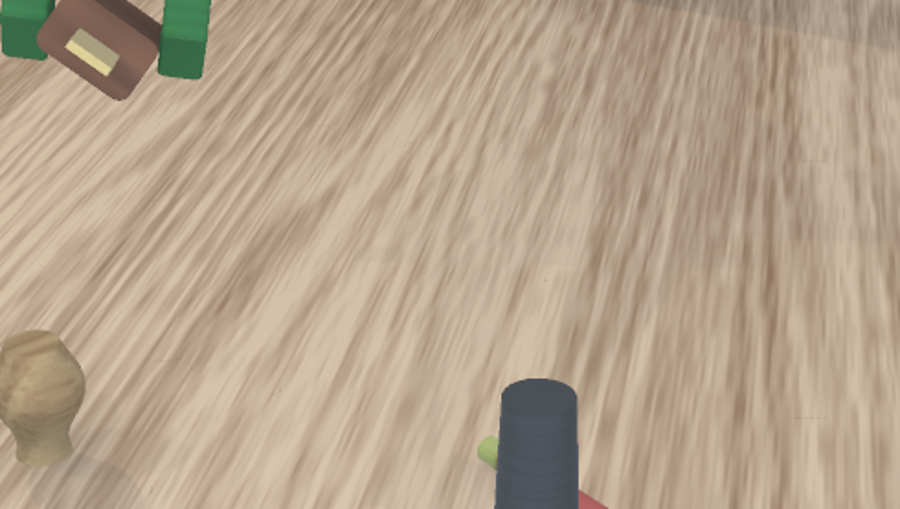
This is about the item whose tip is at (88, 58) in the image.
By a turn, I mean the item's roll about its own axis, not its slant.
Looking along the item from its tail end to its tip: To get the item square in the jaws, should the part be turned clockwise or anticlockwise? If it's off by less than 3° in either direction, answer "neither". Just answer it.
clockwise
